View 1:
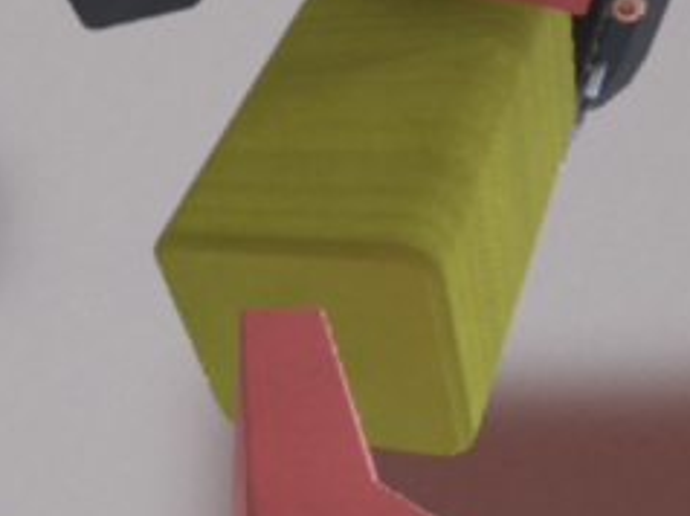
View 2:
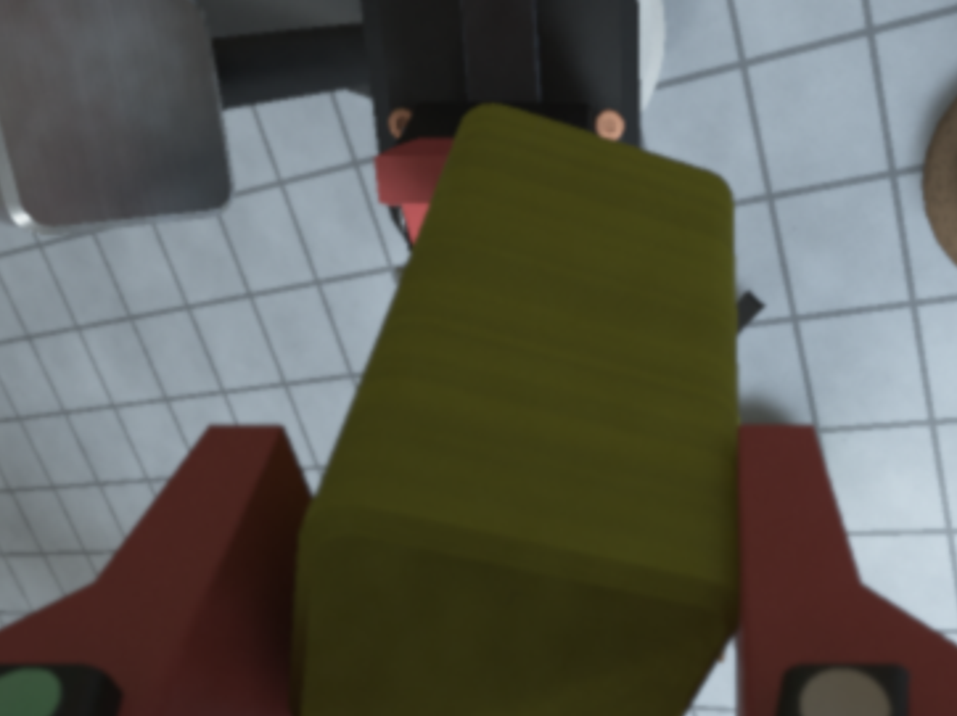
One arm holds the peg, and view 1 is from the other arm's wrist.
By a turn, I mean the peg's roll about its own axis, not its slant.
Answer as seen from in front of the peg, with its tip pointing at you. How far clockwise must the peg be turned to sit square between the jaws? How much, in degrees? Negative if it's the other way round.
19

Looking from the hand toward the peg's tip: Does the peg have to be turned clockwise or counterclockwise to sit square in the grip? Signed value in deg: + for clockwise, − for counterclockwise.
-19

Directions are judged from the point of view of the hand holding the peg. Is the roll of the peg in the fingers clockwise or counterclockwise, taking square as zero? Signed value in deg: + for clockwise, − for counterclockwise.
19

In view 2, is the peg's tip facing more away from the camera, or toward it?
away
